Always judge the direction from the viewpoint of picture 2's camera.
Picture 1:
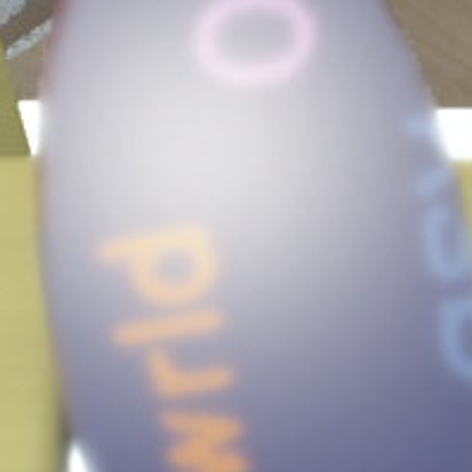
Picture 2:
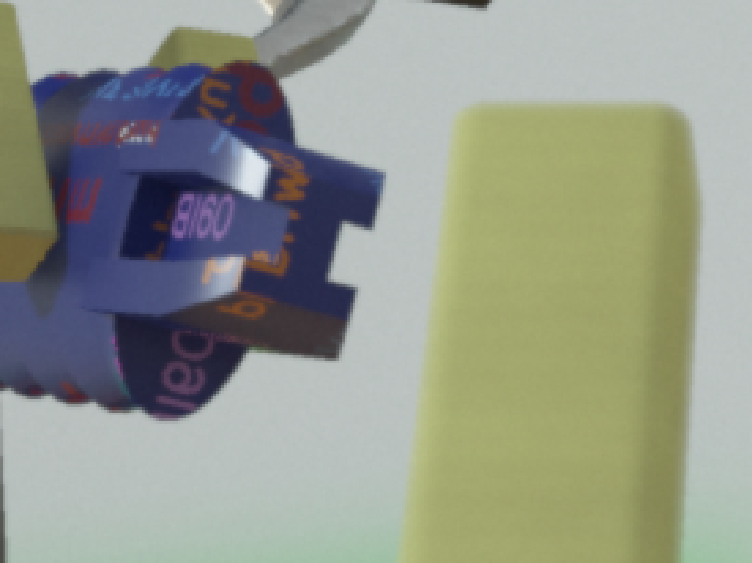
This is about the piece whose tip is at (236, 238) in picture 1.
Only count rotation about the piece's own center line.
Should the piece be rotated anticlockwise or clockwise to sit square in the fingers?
anticlockwise
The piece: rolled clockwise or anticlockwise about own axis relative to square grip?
clockwise
